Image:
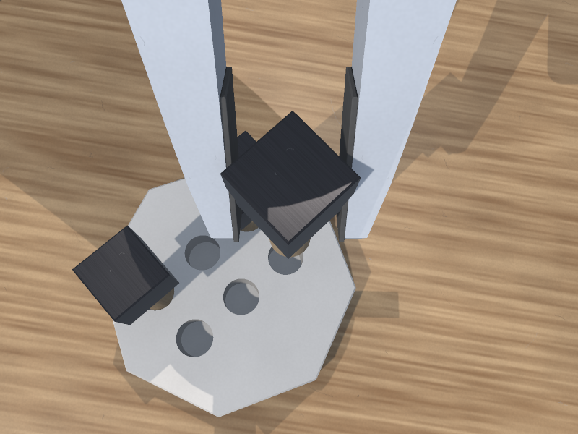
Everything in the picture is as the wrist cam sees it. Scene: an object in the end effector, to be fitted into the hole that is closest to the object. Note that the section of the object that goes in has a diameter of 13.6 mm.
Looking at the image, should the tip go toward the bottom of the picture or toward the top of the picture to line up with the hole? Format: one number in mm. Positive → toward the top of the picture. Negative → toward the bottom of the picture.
1

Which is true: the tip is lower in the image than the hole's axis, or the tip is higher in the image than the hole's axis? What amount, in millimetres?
lower, 1 mm

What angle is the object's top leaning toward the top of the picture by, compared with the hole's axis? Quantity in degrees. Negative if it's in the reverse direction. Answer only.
-1.6

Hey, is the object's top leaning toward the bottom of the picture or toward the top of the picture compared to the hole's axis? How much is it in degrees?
down, 1.6°

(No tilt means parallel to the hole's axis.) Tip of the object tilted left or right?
Right

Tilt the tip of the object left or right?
Left

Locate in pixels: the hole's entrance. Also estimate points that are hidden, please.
(285, 257)

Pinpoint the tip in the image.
(289, 236)

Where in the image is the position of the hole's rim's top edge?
(285, 240)

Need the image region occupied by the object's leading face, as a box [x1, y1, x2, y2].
[269, 216, 310, 256]

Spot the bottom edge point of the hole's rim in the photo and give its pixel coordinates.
(285, 274)

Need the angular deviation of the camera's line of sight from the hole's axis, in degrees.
10.6°

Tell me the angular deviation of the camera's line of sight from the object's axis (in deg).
11.0°

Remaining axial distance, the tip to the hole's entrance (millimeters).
Can't tell exactly when looking along the axis: about 29 to 51 mm. A side view would help.
